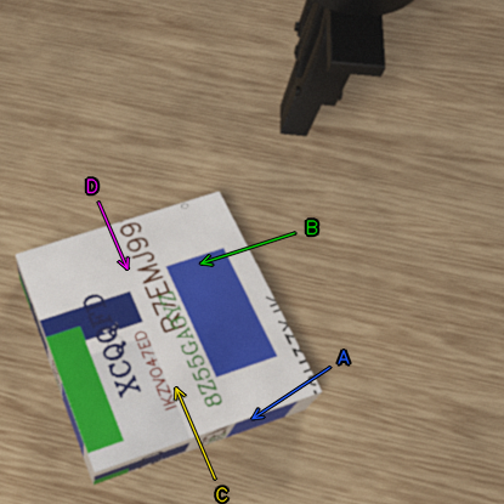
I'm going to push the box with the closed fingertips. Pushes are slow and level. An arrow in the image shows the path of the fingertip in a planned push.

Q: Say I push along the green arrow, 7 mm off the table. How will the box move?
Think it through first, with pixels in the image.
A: The push goes from [294, 233] to [201, 263].
In the image, it goes mostly left.
The center of mass is at [159, 331]. Projected to the push's height, it's at [157, 337].
The push's line passes above the center of mass.
Pushing left, above the center of mass, turns it counterclockwise.
Answer: It slides, and turns counterclockwise by about 10° (seen from above).
